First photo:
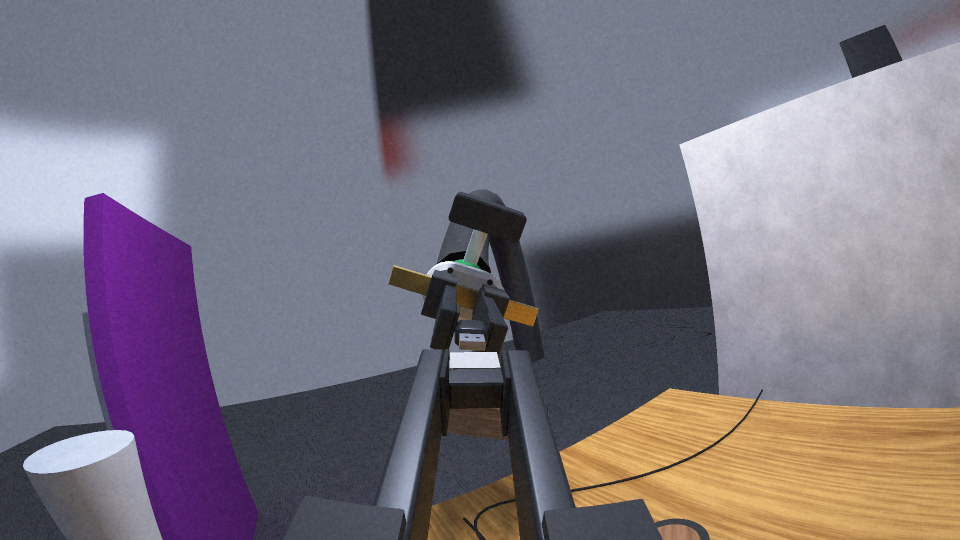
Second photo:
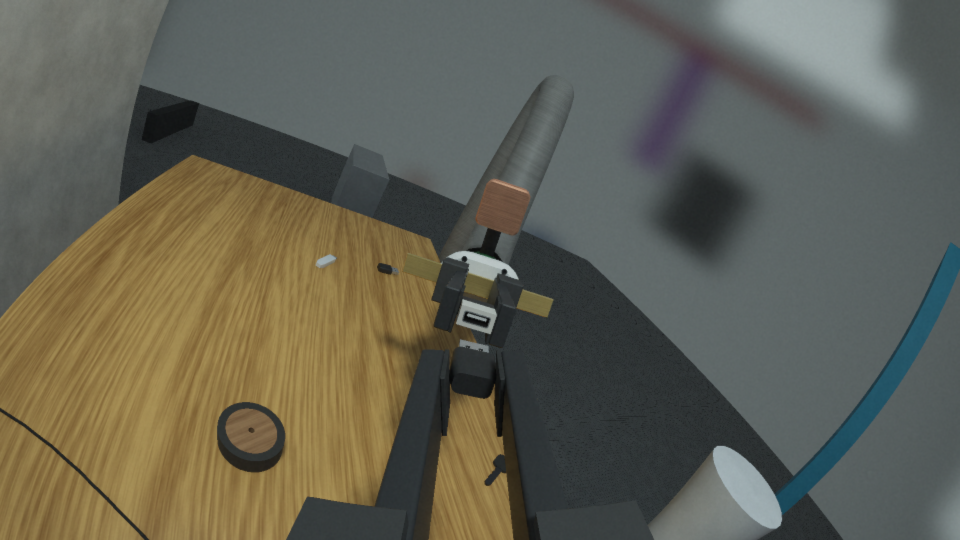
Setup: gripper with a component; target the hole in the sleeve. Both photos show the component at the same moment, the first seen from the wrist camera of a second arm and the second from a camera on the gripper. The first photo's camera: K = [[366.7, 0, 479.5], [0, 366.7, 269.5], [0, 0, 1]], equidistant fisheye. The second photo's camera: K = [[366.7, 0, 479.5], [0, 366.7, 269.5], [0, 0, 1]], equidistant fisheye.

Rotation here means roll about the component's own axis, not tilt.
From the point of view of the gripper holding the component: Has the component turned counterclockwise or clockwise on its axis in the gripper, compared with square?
clockwise
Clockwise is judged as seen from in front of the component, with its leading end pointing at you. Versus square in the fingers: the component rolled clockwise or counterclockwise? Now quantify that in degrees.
13.5° counterclockwise
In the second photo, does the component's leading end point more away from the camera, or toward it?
away
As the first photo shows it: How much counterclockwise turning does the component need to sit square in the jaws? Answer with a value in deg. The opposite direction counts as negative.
-13.5
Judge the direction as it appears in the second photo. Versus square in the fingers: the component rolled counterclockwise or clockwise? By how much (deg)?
13.5° clockwise
